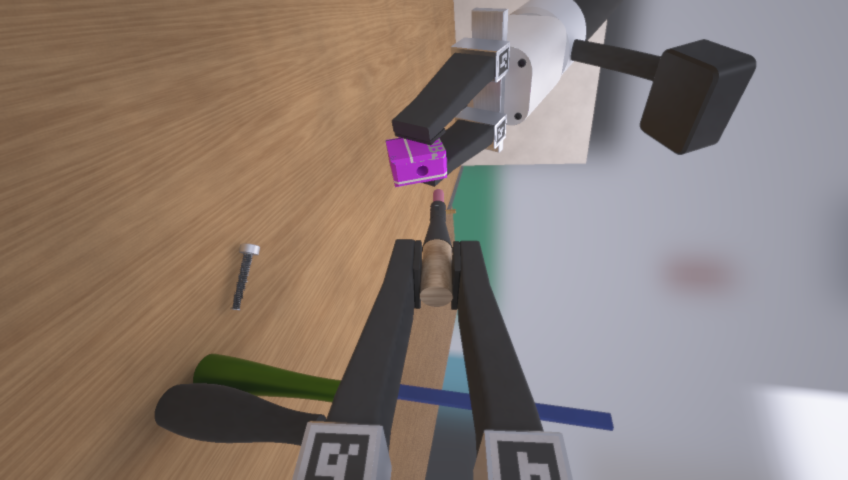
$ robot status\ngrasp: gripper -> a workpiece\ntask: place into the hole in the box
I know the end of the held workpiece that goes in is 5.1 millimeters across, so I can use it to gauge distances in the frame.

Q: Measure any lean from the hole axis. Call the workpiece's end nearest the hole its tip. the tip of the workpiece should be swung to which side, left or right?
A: left
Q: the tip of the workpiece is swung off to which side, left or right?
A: right
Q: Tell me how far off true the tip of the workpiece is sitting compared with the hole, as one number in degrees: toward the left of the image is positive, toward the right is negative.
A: -13°
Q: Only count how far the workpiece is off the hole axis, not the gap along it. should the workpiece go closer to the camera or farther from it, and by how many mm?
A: closer to the camera, 9 mm
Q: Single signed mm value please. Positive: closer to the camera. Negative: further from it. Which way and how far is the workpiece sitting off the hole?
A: -9
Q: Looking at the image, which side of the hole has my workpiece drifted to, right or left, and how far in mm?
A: Right, 3 mm
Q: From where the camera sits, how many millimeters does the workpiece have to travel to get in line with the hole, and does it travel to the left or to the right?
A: 3 mm, to the left
